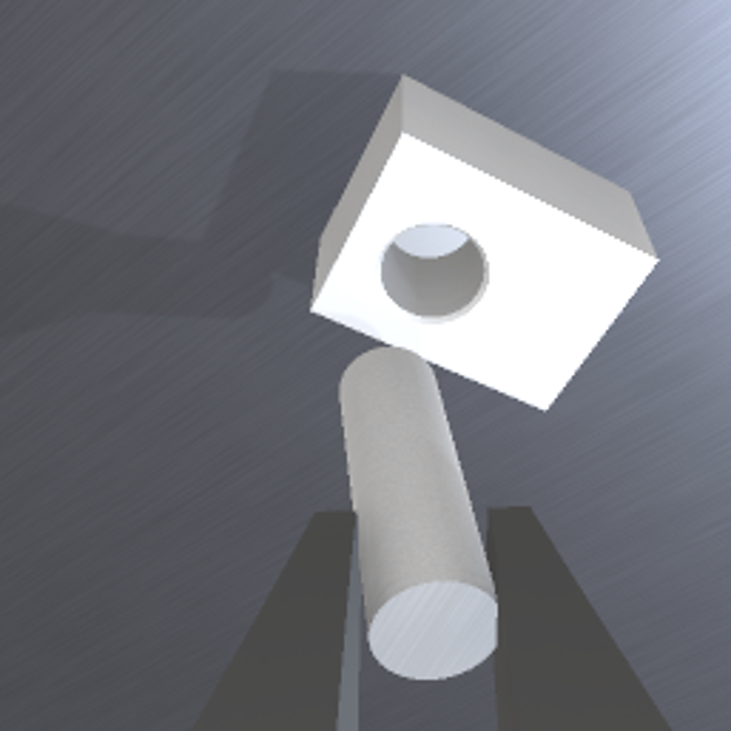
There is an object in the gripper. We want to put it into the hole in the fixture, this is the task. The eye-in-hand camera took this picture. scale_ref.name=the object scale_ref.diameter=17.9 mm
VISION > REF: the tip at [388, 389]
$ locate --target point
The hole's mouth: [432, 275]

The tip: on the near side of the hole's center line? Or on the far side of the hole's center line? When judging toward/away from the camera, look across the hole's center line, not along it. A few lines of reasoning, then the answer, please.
Tip at [388, 389], hole at [432, 275]
Gap along the axis ≈ 12.5 mm
Pushed straight in, it lands at [388, 351]
Its miss has a component of 76.0 px to the far side
Scale that way ≈ 4.55 px/mm
Offset = 76.0 / 4.55 = 16.7 mm
=> Far side
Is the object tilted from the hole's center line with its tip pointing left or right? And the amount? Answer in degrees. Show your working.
Tip at [388, 389]
50 mm back along its center line: [423, 568]
If it were straight, that would be at [384, 591]
The difference has a component of 39.7 px right
At about 6.94 px/mm, that's 39.7 / 6.94 = 5.7 mm
Its rear end leans asin(5.7 / 50) = 7° that way, so its tip points left
=> Left, 7 degrees
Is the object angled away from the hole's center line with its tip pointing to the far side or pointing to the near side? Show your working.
If it were straight, the object would be seen about 36° from end-on
It's seen about 31° from end-on
Its rear end leans 36 - 31 = 5° to the near side, so its tip points to the far side
=> Far side
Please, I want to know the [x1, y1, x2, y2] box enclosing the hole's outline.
[380, 227, 484, 319]
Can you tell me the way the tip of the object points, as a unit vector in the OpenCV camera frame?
[-0.12, -0.56, 0.82]
